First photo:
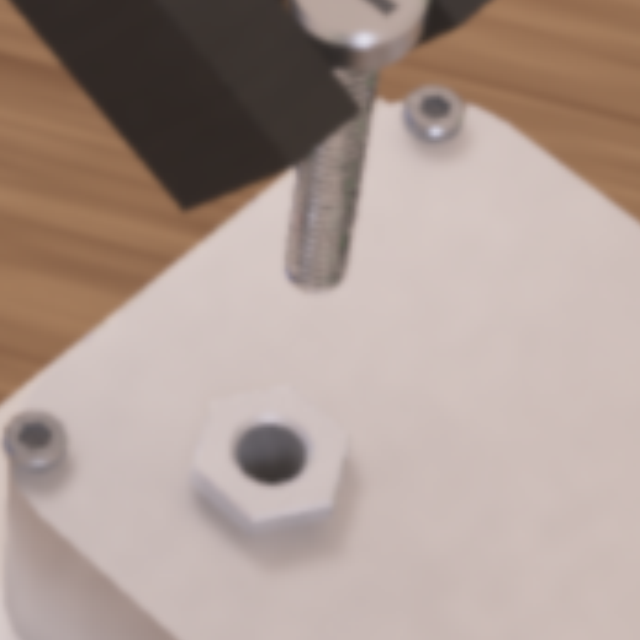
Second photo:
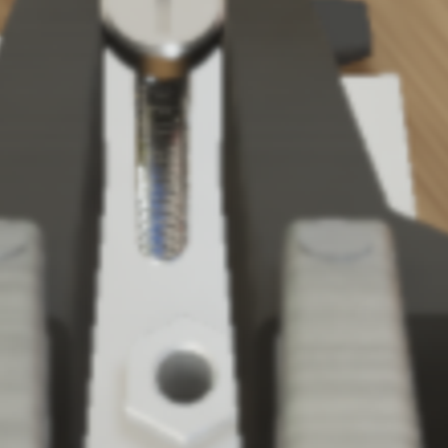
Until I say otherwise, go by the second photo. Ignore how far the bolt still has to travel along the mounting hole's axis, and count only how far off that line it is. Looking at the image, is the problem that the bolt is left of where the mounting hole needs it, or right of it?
It's left of it.
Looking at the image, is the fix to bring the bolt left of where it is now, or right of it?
The fix is to bring it right.
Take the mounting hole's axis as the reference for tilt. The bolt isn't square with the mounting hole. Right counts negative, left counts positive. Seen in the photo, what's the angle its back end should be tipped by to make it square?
3°
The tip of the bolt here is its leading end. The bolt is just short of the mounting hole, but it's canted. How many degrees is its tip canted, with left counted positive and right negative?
+3°
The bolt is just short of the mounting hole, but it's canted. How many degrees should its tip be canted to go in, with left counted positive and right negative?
-3°
